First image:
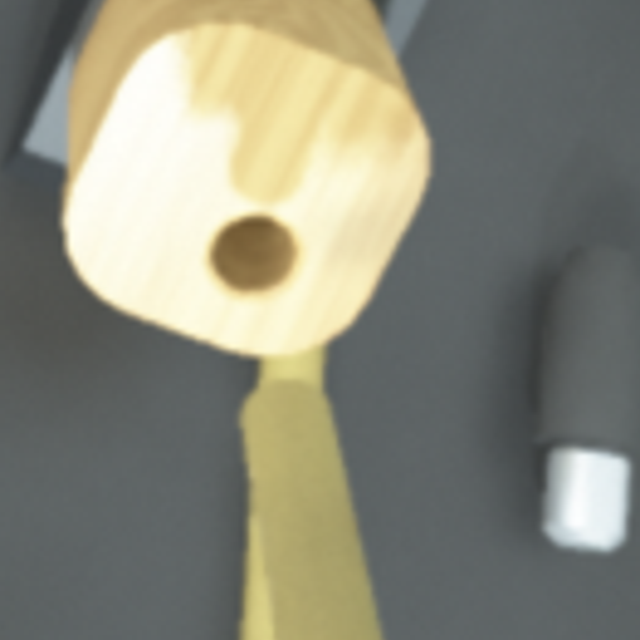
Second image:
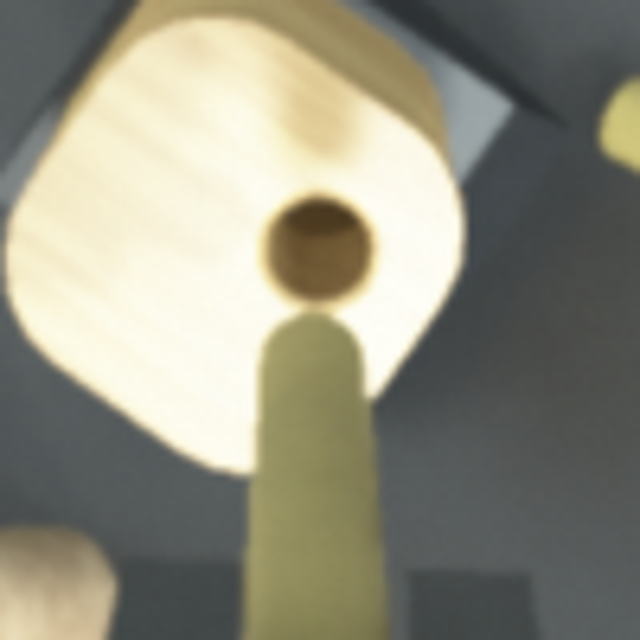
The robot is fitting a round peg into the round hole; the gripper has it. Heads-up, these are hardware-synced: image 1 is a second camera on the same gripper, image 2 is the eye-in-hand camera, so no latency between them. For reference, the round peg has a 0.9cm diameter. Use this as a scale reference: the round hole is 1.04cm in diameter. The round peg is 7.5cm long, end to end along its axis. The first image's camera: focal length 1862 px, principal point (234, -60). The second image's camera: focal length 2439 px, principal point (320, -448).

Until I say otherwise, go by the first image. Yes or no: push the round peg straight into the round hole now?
Yes. It's lined up and straight, so guide it straight in.
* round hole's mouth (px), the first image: (254, 257)
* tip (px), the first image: (285, 416)
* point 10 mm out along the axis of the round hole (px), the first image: (262, 300)
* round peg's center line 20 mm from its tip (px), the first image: (309, 543)
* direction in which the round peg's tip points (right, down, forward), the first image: [-0.08, -0.34, 0.94]
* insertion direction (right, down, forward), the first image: [-0.07, -0.32, 0.95]
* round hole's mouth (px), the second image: (318, 252)
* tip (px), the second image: (311, 365)
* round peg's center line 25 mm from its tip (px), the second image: (313, 480)
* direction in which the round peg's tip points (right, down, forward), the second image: [-0.01, 0.00, 1.00]
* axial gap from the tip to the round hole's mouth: 33.7 mm
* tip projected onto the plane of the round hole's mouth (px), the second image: (318, 248)
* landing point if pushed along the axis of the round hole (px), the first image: (257, 257)
